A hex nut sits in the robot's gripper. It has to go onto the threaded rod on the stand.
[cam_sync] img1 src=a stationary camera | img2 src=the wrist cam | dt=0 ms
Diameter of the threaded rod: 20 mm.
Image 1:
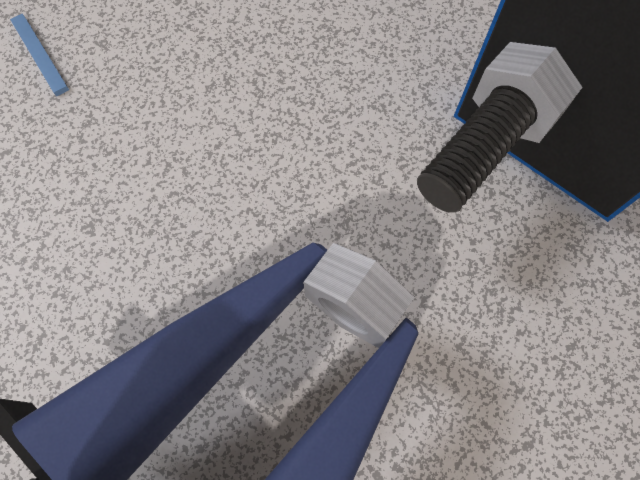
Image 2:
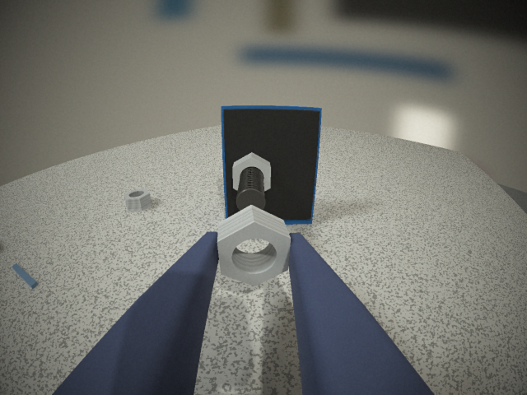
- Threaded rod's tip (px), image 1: [437, 194]
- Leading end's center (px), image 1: [371, 276]
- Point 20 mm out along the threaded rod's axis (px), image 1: [403, 233]
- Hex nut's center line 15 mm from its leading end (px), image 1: [346, 311]
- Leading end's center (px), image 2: [251, 237]
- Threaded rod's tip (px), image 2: [250, 202]
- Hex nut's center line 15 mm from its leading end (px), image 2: [254, 254]
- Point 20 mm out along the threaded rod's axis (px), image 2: [250, 217]
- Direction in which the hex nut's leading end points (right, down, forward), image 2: [-0.12, -0.40, 0.91]
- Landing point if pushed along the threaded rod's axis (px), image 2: [252, 204]
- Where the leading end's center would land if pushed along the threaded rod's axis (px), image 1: [439, 197]

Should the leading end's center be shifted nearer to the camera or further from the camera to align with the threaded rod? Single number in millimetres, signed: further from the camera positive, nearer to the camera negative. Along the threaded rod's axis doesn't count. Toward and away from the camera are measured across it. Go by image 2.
-1.1
